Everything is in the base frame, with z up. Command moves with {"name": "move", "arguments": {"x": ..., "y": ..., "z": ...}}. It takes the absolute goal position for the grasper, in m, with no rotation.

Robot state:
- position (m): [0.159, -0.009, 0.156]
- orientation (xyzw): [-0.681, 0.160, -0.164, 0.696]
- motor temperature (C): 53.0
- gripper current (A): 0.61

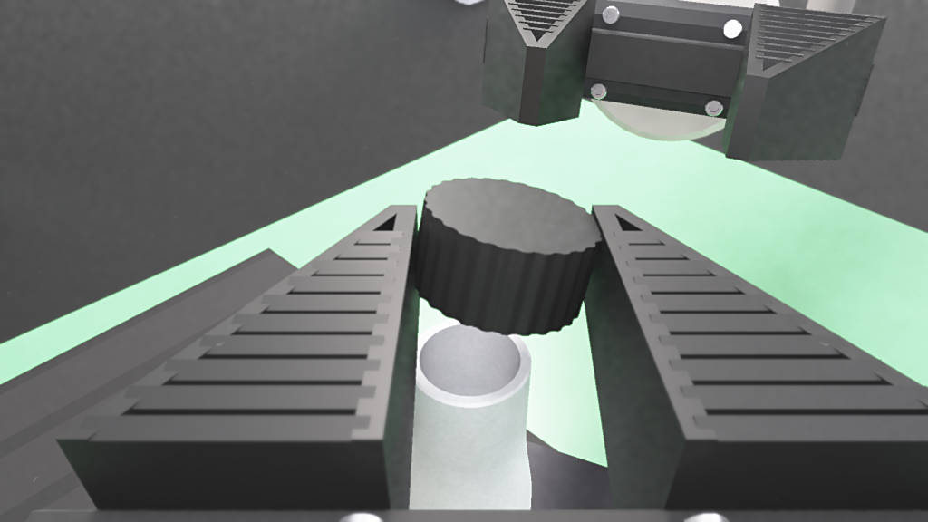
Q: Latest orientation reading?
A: [-0.681, 0.160, -0.164, 0.696]
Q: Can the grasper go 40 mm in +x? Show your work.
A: Now at [0.159, -0.009, 0.156]
Move by [0.040, 0.000, 0.000]
x: 0.159 + 0.040 = 0.199
y: -0.009 + 0.000 = -0.009
z: 0.156 + 0.000 = 0.156
Final answer: {"name": "move", "arguments": {"x": 0.199, "y": -0.009, "z": 0.156}}
